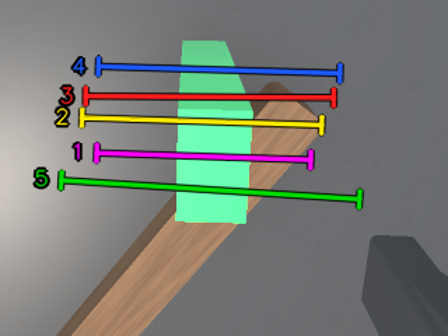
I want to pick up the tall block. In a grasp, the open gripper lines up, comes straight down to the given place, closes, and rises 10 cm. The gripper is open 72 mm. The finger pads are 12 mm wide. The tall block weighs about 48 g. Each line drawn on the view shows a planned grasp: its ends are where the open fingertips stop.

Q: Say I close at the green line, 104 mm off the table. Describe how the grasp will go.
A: The fingers miss it, and close on air.
